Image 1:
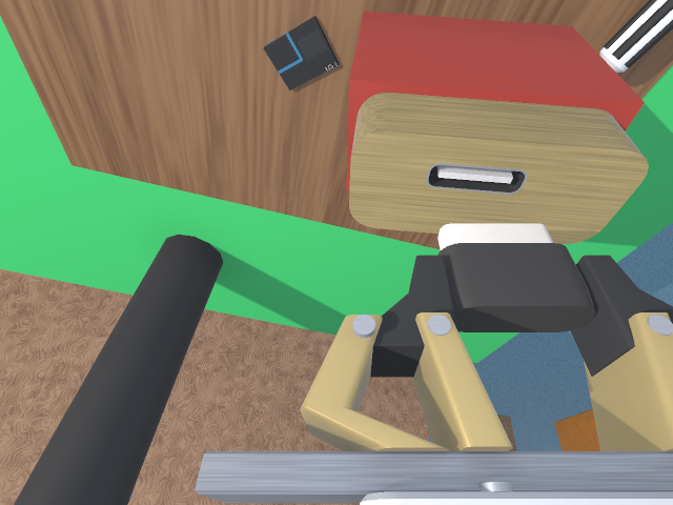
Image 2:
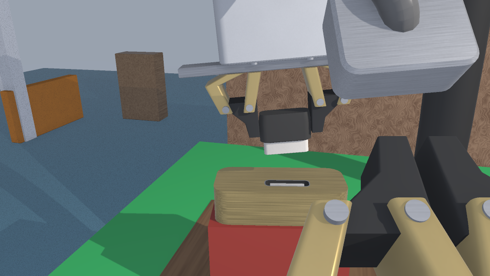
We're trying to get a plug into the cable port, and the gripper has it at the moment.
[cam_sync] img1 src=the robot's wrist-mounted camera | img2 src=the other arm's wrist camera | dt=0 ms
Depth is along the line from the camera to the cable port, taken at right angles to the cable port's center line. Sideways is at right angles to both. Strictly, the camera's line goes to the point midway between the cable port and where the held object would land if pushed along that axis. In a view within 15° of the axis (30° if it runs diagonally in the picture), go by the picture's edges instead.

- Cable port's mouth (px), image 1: x=475, y=179
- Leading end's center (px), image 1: x=490, y=232
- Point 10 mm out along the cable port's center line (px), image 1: x=480, y=199
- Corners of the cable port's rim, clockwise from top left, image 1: x=432, y=164, x=528, y=172, x=517, y=193, x=426, y=185
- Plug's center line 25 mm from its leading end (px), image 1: x=516, y=308
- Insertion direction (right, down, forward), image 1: [0.08, -0.76, 0.64]
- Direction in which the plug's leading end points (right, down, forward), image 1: [0.00, -0.77, 0.64]
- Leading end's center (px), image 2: x=286, y=151
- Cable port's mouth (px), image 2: x=287, y=183
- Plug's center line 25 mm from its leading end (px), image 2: x=284, y=116
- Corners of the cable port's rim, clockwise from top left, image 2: x=265, y=180, x=308, y=180, x=309, y=186, x=265, y=185
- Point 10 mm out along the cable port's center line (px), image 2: x=287, y=170
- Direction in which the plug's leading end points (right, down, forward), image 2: [0.09, 0.94, 0.33]
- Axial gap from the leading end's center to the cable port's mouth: 23.5 mm
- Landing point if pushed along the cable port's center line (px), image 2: x=285, y=182
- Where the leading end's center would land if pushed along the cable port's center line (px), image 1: x=478, y=181

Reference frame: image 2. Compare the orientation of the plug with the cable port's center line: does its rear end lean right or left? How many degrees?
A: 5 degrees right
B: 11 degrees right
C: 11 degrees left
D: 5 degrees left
D

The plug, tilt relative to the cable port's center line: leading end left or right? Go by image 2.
Right

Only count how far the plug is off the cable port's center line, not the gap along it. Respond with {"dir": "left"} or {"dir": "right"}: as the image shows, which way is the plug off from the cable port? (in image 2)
{"dir": "left"}

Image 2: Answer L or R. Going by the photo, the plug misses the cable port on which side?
L

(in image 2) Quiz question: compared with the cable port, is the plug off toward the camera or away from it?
Away from it

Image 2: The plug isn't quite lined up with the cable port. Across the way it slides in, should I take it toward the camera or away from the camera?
toward

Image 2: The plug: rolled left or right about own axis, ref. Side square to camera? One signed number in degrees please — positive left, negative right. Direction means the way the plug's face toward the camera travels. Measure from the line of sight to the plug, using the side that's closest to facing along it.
-4

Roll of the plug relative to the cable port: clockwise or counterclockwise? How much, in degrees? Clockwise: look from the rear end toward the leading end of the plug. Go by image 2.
Counterclockwise, 2 degrees

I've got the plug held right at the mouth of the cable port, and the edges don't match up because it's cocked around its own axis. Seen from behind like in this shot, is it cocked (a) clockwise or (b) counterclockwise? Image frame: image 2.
b
